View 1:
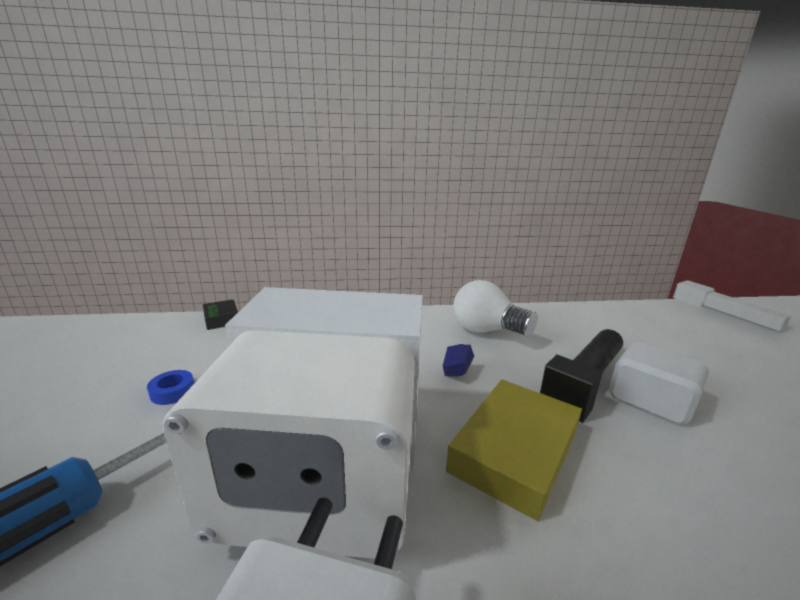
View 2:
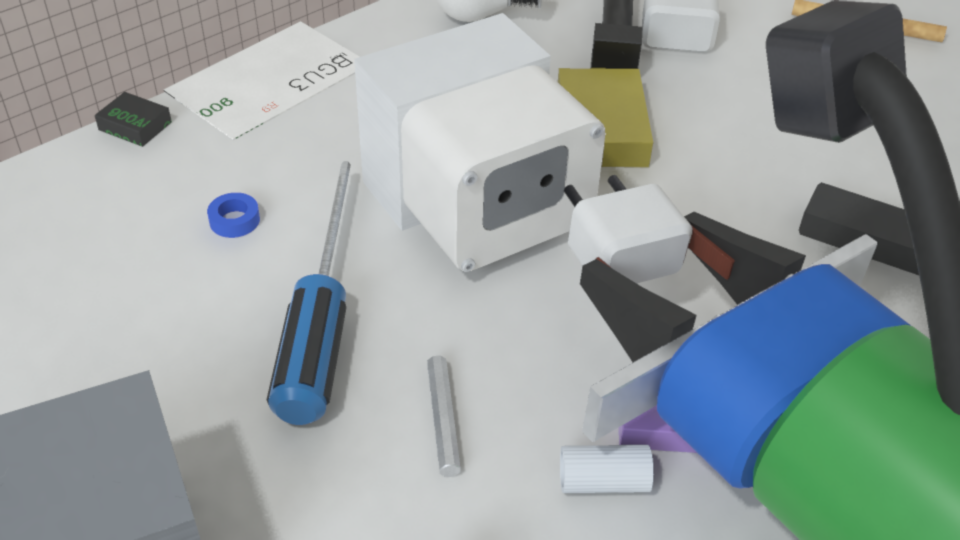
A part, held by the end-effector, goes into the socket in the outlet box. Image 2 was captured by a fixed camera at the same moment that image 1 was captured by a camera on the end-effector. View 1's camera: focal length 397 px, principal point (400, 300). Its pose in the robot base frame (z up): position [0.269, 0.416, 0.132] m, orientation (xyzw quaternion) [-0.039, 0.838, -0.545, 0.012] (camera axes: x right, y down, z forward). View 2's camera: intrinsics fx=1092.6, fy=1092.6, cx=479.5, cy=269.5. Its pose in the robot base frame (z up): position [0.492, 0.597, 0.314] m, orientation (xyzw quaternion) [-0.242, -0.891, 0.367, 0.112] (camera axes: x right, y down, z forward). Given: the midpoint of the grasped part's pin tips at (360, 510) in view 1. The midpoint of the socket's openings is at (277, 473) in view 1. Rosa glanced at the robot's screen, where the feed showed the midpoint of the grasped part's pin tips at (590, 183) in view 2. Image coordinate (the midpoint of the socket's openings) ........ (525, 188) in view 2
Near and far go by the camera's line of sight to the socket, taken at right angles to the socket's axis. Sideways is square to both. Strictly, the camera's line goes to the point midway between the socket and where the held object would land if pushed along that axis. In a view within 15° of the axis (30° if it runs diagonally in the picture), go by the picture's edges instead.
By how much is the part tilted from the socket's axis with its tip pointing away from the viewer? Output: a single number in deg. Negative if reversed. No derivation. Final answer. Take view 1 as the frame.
-2.7

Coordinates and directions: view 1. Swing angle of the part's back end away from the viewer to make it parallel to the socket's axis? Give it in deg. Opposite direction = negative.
-2.7

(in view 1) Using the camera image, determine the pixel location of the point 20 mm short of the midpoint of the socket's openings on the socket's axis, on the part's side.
(247, 542)

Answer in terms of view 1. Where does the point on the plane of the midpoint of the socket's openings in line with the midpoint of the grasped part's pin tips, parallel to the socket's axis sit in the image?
(364, 485)

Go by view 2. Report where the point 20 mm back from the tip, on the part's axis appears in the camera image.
(613, 215)

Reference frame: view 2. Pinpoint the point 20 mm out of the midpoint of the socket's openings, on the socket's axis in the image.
(554, 219)

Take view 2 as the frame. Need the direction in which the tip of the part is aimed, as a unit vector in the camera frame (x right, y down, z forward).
[-0.38, -0.66, 0.65]

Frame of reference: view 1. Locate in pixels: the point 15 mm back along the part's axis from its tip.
(338, 568)

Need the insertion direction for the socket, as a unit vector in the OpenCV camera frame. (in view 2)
[-0.51, -0.61, 0.60]

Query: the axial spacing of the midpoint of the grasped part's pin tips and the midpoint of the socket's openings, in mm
8

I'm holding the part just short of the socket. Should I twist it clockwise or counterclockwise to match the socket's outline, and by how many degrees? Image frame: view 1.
Counterclockwise, 2.1 degrees.

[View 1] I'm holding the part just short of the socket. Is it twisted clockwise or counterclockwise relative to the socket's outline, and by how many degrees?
Clockwise, 2.1 degrees.

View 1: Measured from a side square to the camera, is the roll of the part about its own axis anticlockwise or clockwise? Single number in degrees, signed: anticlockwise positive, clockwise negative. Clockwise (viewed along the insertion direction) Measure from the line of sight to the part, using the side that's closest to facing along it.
12.8

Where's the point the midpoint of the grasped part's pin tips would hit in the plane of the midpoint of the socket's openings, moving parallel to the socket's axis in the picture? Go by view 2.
(578, 171)

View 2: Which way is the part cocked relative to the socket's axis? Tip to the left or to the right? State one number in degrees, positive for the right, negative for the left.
7.2

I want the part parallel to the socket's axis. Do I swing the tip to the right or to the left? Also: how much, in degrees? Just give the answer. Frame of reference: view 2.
7.2° left
